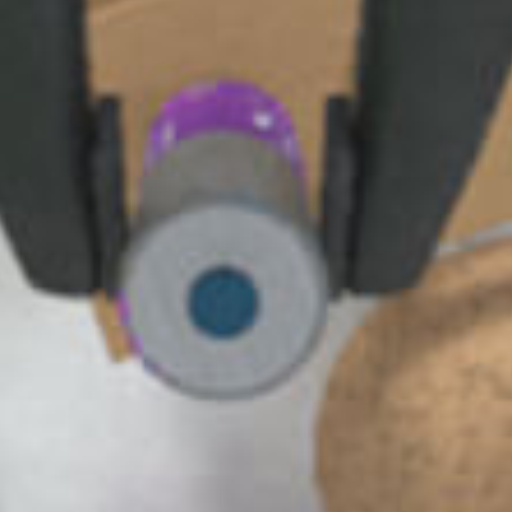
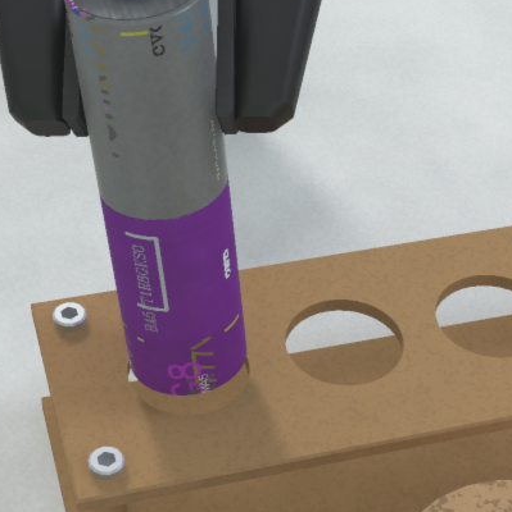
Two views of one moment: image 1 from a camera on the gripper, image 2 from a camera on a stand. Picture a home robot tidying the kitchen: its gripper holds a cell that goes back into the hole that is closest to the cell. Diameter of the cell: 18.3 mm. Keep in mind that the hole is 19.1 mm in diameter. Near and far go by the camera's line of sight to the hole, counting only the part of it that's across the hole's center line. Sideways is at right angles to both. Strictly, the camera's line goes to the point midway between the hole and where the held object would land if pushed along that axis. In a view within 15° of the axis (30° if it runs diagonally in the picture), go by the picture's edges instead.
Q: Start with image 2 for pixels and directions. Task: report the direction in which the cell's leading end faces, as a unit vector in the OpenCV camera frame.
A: [0.05, 0.74, 0.67]
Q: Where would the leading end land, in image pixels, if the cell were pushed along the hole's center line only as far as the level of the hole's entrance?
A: [188, 369]
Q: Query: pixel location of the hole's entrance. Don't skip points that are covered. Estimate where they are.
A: [188, 368]
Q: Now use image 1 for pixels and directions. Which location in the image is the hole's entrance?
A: [220, 148]
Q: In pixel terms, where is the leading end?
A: [223, 156]
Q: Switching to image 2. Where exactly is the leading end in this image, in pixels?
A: [188, 355]
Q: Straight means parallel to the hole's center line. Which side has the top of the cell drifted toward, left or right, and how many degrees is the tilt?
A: Left, 5.6°
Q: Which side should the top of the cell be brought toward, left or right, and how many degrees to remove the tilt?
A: Right, 5.6°
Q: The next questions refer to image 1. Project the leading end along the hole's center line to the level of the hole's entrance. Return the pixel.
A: [220, 149]
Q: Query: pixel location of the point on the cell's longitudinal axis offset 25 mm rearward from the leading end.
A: [223, 201]
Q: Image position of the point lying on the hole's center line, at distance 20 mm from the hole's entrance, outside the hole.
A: [239, 193]
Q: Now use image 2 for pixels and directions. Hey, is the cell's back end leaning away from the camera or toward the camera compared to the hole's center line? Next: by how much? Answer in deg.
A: 4.0 deg away
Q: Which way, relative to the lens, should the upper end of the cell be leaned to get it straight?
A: Toward the lens
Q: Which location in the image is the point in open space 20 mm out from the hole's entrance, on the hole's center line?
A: [187, 277]
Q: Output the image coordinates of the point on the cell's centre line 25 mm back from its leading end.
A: [170, 230]
